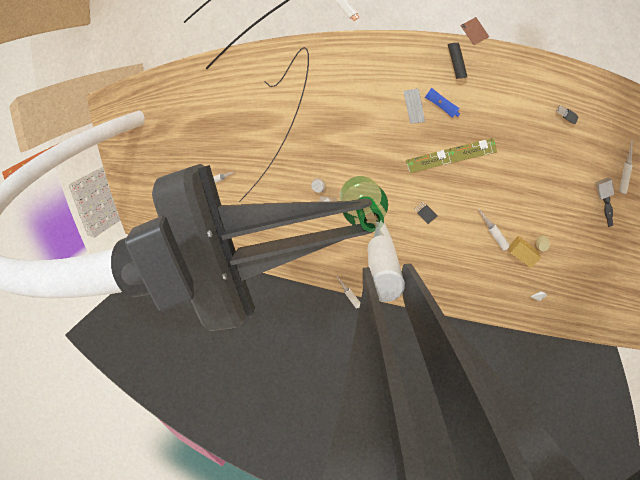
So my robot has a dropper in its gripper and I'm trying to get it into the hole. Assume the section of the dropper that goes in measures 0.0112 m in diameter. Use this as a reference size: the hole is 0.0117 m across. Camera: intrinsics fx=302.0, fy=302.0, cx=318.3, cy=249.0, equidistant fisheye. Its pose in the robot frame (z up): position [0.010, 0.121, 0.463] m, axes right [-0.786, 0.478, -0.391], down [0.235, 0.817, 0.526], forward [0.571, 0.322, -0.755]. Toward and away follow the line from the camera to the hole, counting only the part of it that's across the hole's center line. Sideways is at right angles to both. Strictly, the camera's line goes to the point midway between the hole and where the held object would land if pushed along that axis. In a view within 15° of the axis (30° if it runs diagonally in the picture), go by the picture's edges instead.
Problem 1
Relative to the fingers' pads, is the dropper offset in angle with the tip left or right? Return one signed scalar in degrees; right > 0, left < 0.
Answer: 6
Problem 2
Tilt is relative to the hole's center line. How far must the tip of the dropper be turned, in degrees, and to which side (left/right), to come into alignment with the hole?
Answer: 5 degrees, left
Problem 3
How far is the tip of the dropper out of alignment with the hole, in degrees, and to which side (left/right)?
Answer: 5 degrees, right
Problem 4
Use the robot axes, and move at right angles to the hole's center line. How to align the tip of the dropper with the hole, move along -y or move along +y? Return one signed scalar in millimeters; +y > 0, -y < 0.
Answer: -4.5
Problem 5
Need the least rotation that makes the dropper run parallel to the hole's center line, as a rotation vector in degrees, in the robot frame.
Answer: [-4, -5, -2]
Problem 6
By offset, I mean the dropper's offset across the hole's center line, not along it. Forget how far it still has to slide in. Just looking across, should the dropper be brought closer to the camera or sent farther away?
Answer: closer
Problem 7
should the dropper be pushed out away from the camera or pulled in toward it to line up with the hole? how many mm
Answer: pulled in toward the camera, 4.5 mm
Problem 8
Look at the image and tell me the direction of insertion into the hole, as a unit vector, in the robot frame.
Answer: [0.42, 0.00, -0.91]
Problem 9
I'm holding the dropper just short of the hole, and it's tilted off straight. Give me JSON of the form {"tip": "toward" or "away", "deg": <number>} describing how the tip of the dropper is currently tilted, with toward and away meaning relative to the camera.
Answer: {"tip": "away", "deg": 4}
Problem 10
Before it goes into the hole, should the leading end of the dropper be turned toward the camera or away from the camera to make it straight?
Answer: toward
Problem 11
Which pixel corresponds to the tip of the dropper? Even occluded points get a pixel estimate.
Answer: (377, 228)
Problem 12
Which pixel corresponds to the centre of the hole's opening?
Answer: (372, 220)
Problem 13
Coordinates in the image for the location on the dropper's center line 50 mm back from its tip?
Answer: (382, 255)
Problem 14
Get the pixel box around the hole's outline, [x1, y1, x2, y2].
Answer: [363, 212, 380, 228]
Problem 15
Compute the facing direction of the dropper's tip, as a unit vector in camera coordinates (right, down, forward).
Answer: [0.13, -0.35, 0.93]
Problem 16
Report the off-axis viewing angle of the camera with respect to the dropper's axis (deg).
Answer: 17°
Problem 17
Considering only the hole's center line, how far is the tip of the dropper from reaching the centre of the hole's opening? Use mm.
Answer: 6.9 mm
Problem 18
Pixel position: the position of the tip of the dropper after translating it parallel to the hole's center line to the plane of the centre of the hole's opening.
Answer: (375, 225)
